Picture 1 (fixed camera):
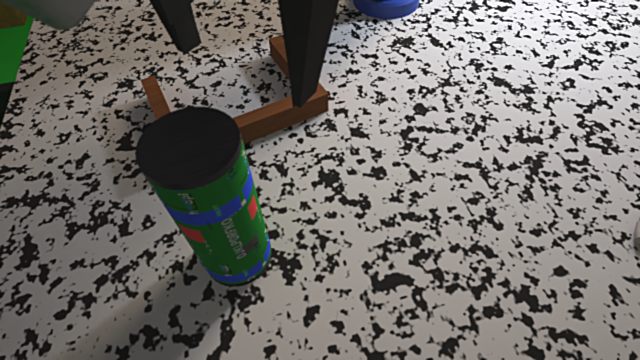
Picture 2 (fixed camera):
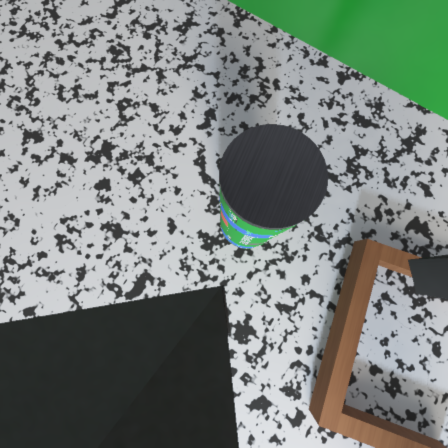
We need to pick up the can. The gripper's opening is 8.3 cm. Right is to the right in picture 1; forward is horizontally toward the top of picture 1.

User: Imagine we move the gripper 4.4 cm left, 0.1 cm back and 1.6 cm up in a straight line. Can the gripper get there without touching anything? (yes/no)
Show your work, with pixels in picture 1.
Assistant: Path of the gripper's tip: [243, 72] to [158, 51]
Height above the table: 13.6 cm to 15.3 cm
Nothing is in the way.
Answer: yes
